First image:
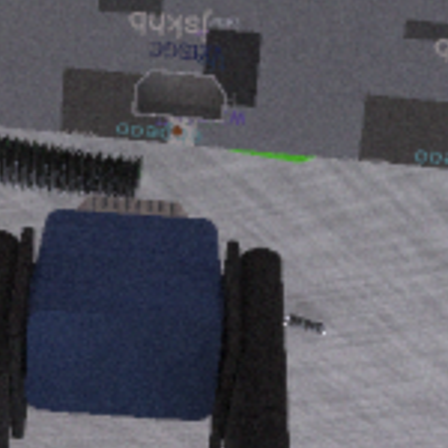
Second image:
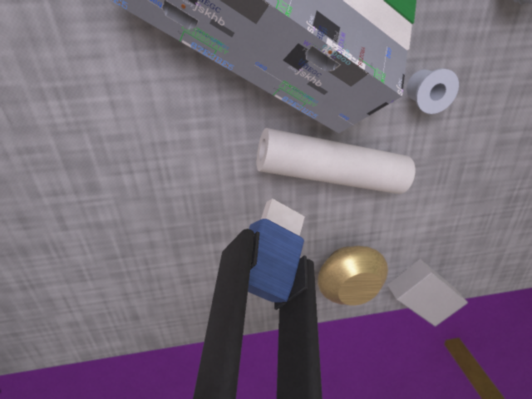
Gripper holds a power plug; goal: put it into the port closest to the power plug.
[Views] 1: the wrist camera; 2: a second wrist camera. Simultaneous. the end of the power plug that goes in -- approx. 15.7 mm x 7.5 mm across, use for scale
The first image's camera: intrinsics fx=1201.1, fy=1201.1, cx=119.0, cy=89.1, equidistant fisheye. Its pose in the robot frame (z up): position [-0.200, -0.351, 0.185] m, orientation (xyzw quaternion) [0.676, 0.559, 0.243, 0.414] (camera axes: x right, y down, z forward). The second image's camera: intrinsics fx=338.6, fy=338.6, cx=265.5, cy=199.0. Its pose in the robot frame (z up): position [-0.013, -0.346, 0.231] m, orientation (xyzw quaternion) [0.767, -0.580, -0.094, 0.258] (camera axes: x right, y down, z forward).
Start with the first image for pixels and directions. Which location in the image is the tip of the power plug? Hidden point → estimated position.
(131, 226)
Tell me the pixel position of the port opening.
(179, 95)
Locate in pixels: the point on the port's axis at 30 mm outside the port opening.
(165, 138)
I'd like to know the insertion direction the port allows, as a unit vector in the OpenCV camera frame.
[0.13, -0.23, 0.97]
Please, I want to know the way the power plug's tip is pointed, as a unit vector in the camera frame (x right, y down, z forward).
[0.04, -0.30, 0.95]
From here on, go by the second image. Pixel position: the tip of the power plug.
(283, 209)
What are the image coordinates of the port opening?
(321, 60)
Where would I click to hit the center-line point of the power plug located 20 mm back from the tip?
(270, 255)
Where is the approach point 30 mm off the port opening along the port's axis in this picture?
(309, 111)
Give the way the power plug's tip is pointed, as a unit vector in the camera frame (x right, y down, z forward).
[0.28, -0.85, 0.45]
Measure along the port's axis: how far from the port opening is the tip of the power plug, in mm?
77.4 mm
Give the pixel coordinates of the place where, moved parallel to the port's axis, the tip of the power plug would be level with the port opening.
(318, 62)
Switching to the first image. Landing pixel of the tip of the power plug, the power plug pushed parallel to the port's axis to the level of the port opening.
(180, 85)
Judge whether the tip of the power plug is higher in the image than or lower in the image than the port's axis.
higher
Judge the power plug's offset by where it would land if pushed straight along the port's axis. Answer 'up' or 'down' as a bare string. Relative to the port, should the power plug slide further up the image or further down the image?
down
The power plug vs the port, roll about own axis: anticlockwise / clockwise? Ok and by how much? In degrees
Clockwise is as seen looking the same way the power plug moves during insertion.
0.0°
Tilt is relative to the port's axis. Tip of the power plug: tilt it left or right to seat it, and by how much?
Right by 5.1°
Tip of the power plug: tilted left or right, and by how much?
Left by 5.1°
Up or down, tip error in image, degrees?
Up 4.1°
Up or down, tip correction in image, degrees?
Down 4.1°
